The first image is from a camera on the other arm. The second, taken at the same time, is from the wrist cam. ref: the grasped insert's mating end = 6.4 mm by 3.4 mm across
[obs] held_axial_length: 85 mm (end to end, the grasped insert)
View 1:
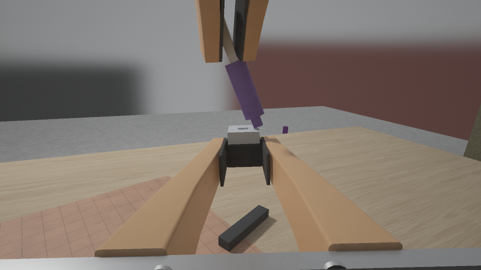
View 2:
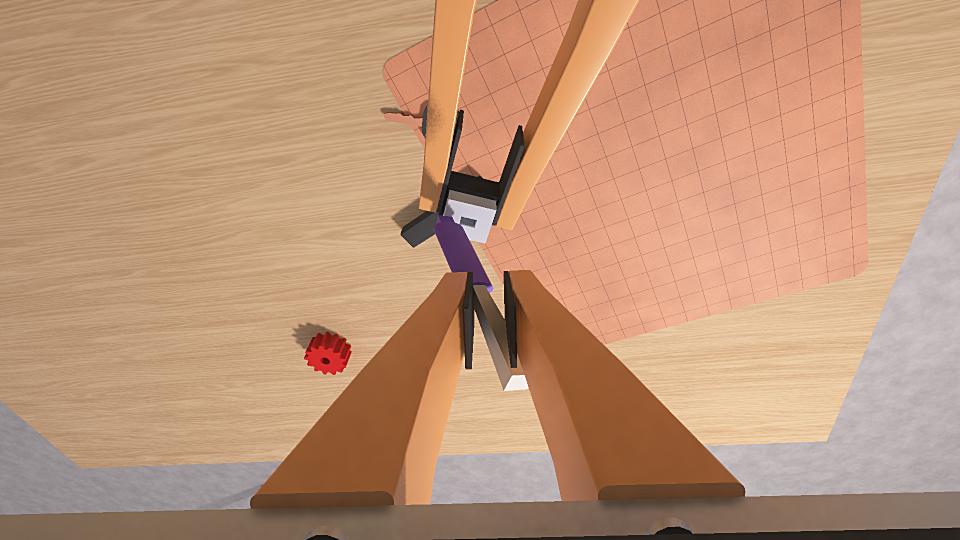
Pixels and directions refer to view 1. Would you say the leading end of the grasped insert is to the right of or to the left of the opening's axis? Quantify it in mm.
right, 10.2 mm

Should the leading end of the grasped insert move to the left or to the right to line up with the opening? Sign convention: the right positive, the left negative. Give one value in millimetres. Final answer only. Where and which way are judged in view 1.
-10.2

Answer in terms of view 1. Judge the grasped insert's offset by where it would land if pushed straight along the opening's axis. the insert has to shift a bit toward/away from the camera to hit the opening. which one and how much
toward, 0.8 mm

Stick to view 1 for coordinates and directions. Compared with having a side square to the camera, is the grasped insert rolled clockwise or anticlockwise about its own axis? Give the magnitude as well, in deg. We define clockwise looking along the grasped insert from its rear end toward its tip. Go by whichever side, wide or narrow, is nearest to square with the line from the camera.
Unclear from this view: probably between 43.0 degrees clockwise and 6.0 degrees anticlockwise. A closer look or another angle would help.

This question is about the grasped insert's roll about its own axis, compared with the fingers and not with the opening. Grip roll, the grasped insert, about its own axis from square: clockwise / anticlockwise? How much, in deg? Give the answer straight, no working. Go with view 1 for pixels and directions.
clockwise, 21.4 degrees
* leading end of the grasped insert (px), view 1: (258, 126)
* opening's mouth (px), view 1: (243, 128)
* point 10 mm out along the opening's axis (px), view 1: (242, 113)
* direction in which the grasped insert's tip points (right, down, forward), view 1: [0.36, 0.89, 0.28]
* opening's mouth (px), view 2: (467, 222)
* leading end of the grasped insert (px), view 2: (444, 219)
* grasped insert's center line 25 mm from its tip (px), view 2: (461, 255)
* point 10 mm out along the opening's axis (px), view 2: (467, 235)
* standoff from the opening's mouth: 1.2 mm
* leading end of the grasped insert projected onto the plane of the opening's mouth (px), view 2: (444, 217)
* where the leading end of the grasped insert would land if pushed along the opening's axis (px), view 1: (258, 127)

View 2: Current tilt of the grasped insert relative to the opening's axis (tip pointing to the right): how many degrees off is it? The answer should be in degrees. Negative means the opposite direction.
-18.8

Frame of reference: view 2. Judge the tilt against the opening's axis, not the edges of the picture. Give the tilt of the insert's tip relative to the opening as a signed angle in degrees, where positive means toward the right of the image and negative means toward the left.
-18.8°
